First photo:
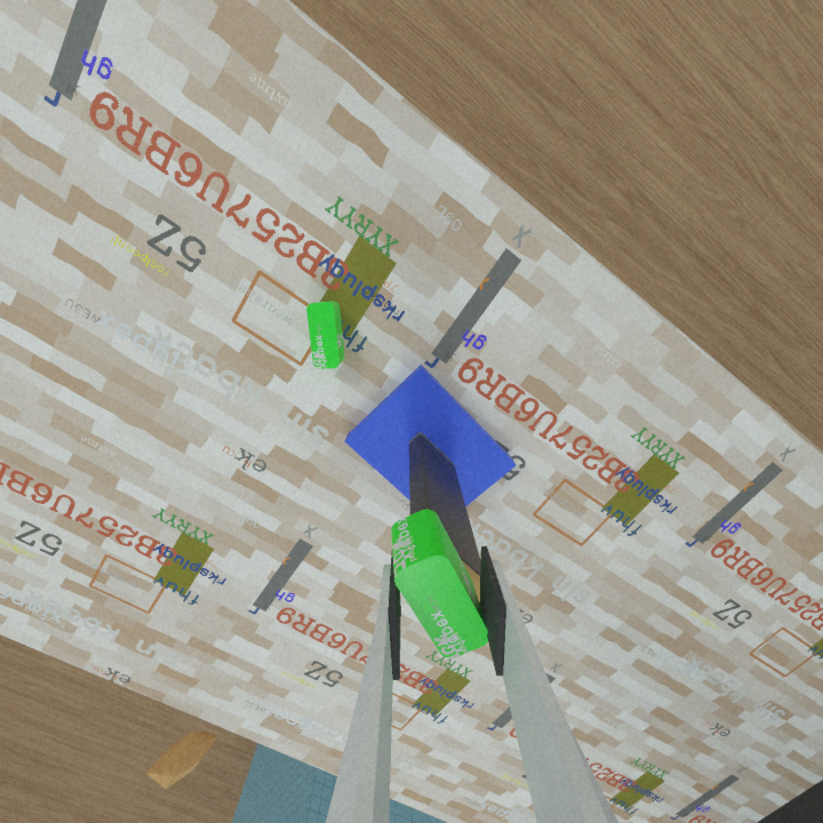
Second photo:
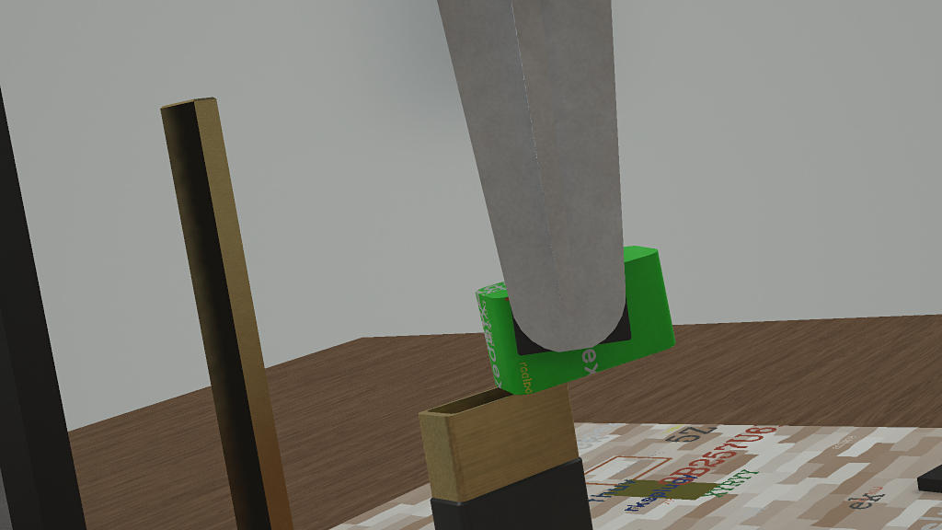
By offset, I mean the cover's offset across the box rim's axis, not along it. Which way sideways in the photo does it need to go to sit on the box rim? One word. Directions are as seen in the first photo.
right

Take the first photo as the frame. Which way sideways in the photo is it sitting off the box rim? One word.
left

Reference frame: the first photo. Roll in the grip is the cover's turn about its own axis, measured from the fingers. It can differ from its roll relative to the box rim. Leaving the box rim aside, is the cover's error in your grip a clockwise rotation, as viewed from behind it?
No

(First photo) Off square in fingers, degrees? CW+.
-23°

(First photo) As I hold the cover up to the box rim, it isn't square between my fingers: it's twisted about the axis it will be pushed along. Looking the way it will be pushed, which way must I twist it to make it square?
Clockwise

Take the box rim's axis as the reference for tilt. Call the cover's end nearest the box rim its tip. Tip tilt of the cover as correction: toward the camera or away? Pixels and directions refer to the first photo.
As correction, the tip should be tilted 3° away from the camera.

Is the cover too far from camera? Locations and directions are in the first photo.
No

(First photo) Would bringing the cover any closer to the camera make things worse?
Yes

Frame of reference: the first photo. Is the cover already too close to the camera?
Yes

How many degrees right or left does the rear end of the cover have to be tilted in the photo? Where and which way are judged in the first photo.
4° left.

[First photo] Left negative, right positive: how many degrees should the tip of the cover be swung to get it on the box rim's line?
4°

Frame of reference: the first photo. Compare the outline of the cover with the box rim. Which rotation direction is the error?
Clockwise

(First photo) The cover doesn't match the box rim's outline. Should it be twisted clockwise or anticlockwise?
anticlockwise

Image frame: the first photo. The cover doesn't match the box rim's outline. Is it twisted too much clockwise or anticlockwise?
clockwise
